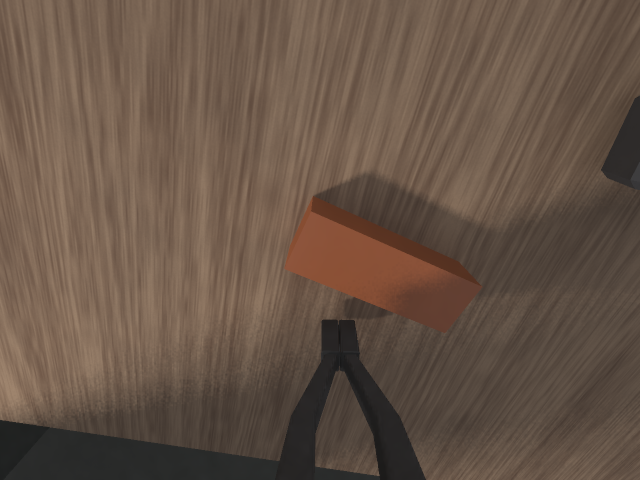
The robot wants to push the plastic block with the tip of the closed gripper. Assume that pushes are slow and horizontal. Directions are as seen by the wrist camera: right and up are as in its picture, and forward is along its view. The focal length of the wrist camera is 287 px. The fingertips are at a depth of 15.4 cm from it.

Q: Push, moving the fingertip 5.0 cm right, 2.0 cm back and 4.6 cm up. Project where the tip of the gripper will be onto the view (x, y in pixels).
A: (447, 242)

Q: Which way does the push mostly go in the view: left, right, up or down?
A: right

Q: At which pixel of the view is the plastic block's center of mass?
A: (379, 264)

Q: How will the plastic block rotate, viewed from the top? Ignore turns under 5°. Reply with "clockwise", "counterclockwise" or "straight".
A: counterclockwise
